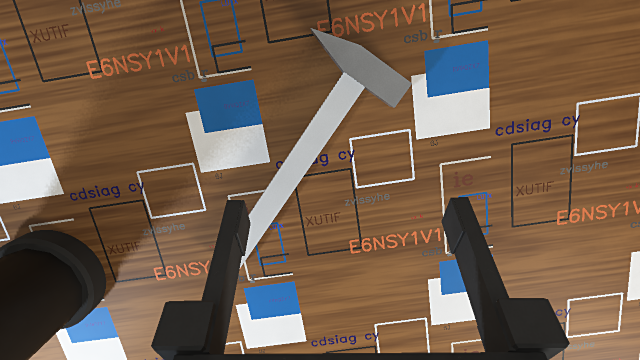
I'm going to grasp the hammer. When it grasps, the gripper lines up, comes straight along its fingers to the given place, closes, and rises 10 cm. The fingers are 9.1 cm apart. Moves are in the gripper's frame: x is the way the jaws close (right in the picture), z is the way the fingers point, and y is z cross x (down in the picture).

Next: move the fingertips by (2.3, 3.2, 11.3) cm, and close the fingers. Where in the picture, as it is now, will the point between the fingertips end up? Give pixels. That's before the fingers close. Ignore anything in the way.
(367, 121)

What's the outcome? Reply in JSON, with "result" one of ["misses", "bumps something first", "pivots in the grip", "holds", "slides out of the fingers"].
{"result": "bumps something first"}

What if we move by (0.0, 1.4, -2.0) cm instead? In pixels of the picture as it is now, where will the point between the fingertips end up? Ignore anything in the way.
(347, 265)

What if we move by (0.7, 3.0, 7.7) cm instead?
(348, 151)

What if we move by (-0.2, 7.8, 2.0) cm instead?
(337, 261)

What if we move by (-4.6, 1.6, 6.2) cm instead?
(265, 151)

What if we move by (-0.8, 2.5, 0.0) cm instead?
(328, 242)

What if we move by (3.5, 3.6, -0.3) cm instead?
(409, 257)

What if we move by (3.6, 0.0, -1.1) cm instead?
(430, 228)
